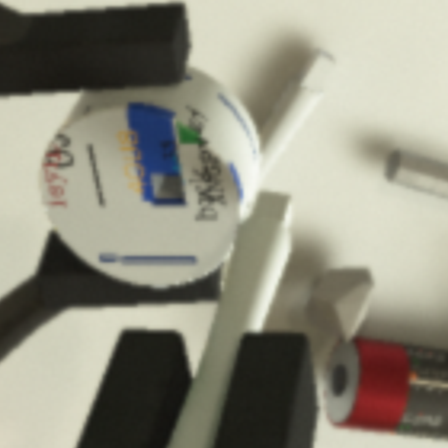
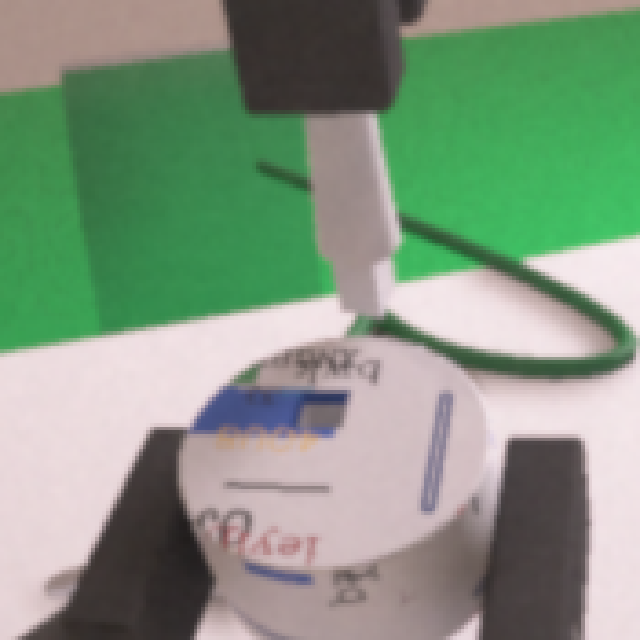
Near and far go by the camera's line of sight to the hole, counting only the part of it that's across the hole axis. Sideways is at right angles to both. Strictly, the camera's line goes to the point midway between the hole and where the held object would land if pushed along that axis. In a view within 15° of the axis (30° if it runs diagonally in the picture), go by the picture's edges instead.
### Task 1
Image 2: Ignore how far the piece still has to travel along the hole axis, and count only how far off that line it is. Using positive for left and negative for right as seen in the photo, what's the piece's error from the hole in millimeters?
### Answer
-8 mm
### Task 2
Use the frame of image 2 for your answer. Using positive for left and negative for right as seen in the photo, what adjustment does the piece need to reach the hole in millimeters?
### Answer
+8 mm
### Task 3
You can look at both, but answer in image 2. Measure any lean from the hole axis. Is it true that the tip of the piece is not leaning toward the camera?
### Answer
Yes
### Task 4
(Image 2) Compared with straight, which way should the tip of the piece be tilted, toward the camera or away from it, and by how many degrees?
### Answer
Toward the camera, 3°
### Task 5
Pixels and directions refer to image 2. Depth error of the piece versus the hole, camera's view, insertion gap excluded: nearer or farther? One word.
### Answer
farther
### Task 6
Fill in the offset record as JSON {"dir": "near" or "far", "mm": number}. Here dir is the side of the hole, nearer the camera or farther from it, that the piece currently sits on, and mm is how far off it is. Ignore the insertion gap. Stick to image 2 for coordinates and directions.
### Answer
{"dir": "far", "mm": 14}
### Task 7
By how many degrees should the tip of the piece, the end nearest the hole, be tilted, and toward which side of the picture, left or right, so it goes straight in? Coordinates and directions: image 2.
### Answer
2° to the right
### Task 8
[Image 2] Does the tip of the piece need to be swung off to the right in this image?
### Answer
Yes.
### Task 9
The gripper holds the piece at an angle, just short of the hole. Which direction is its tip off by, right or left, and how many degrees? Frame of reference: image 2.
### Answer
Left, 2 degrees
